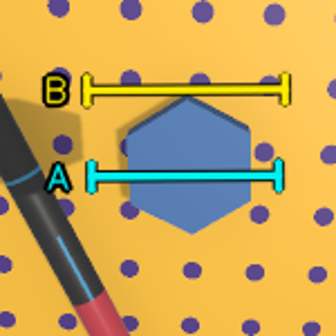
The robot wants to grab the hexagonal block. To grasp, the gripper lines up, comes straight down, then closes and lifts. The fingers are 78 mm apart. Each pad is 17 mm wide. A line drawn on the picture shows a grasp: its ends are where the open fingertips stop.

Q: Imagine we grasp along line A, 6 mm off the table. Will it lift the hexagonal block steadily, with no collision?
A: Yes.
